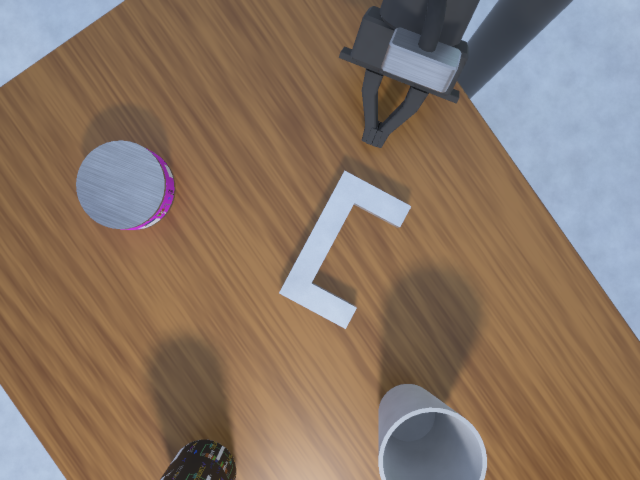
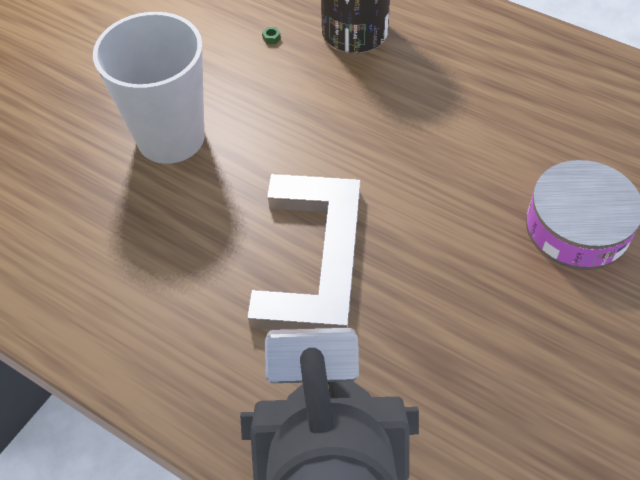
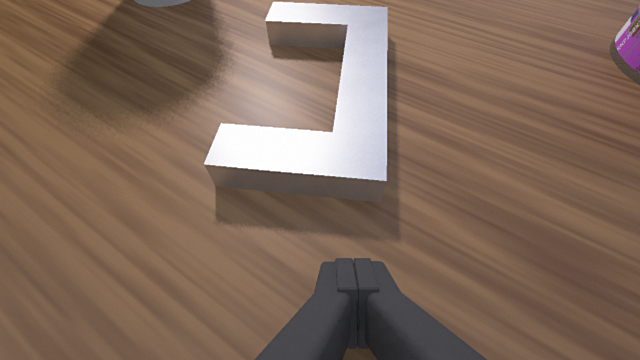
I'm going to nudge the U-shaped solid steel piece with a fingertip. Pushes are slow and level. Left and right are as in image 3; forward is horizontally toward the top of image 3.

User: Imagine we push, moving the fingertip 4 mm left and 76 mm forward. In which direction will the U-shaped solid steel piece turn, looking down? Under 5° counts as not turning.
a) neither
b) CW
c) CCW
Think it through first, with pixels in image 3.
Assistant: The push goes from (352, 284) to (335, 125).
In image 3, it goes mostly up.
The center of mass is at (333, 82).
The push's line passes through the center of mass.
Pushing up, through the center of mass, slides it with almost no turn.
Answer: a

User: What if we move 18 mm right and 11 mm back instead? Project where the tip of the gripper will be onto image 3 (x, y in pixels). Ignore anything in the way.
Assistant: (412, 317)

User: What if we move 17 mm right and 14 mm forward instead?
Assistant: (396, 244)

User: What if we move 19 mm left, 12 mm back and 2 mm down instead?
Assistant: (295, 326)

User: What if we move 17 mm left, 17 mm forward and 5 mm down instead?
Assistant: (305, 243)
